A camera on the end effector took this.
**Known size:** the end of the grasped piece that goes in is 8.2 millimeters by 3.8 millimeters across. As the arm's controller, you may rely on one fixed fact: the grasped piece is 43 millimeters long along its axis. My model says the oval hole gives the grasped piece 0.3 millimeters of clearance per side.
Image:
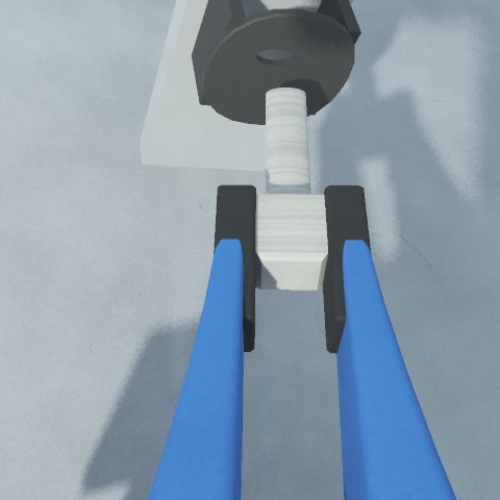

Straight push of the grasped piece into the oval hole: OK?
No. Tilt the grasped piece's rear end 9.6° right and 5.3° farther from the camera, pivoting on its tip. Twist it 18.1° clockwise, as seen from its rear end. Then slide it straight in.

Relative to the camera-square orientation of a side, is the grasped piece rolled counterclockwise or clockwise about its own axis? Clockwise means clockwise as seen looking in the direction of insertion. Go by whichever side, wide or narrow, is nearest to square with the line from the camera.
clockwise
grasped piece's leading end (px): (285,93)
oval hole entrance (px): (276,57)
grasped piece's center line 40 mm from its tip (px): (290,262)
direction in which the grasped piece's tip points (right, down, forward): [0.03, -0.81, 0.58]
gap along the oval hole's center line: 11 mm
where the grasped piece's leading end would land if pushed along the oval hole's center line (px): (275,57)
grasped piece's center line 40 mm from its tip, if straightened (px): (332,265)
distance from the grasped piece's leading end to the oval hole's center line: 0 mm
